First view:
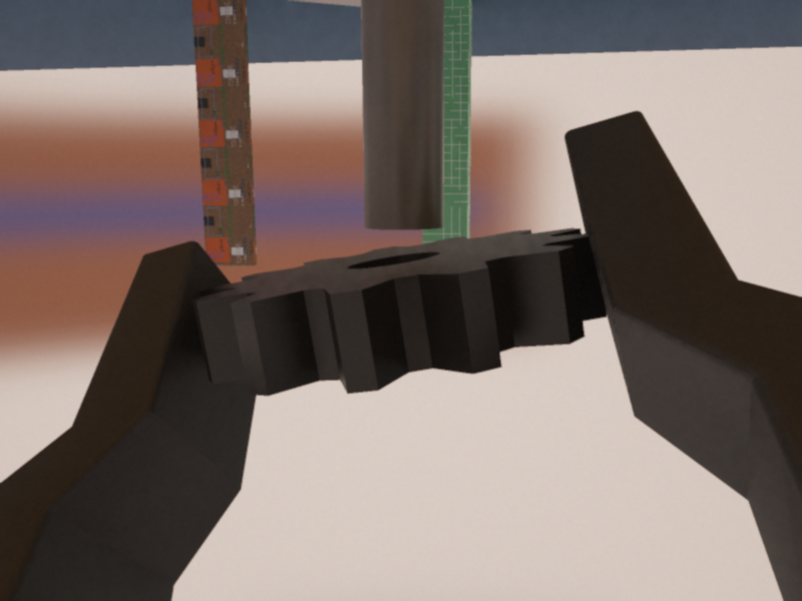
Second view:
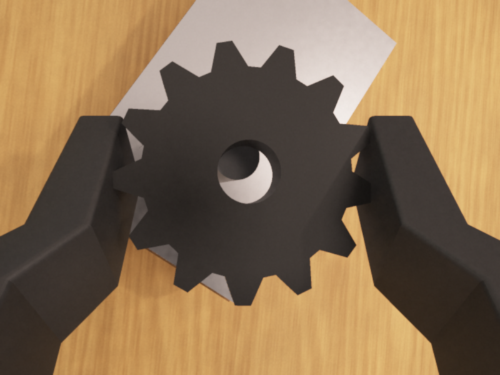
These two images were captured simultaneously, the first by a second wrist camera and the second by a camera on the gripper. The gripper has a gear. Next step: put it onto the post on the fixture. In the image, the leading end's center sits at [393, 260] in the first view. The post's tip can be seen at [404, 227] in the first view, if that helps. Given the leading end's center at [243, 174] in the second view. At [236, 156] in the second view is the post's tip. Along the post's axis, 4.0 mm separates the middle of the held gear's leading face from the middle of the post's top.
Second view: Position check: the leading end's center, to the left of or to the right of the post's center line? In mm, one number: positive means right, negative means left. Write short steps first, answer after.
Leading end at [243, 174], post at [236, 156]
Gap along the axis ≈ 4.0 mm
Pushed straight on, it lands at [239, 175]
Its miss has a component of 2.3 px right
Scale that way ≈ 4.29 px/mm
Offset = 2.3 / 4.29 = 0.5 mm
Answer: +0.5

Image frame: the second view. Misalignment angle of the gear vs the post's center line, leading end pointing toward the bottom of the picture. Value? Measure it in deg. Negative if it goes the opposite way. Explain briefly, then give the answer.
Leading end at [243, 174]
10 mm back along its center line: [249, 171]
If it were straight, that would be at [257, 172]
The difference has a component of 0.6 px toward the top of the picture
At about 5.14 px/mm, that's 0.6 / 5.14 = 0.1 mm
Its tail end leans asin(0.1 / 10) = 1° that way, so its leading end points toward the bottom of the picture
Answer: +1

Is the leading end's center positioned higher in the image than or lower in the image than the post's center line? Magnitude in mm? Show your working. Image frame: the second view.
Leading end at [243, 174], post at [236, 156]
Gap along the axis ≈ 4.0 mm
Pushed straight on, it lands at [239, 175]
Its miss has a component of 19.6 px toward the bottom of the picture
Scale that way ≈ 4.41 px/mm
Offset = 19.6 / 4.41 = 4.4 mm
Answer: 4.4 mm lower

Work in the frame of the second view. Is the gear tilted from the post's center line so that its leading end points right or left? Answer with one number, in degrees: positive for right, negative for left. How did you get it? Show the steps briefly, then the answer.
Leading end at [243, 174]
10 mm back along its center line: [249, 171]
If it were straight, that would be at [257, 172]
The difference has a component of 7.4 px left
At about 4.94 px/mm, that's 7.4 / 4.94 = 1.5 mm
Its tail end leans asin(1.5 / 10) = 9° that way, so its leading end points right
Answer: +9

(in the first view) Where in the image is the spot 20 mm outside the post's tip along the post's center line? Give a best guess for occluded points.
[404, 369]

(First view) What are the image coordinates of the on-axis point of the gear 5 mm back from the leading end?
[399, 297]

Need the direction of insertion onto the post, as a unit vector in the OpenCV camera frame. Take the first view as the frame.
[-0.01, -0.99, -0.17]

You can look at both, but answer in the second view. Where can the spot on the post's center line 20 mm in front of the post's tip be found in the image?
[263, 145]

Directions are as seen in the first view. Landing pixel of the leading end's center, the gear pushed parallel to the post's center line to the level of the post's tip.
[392, 229]
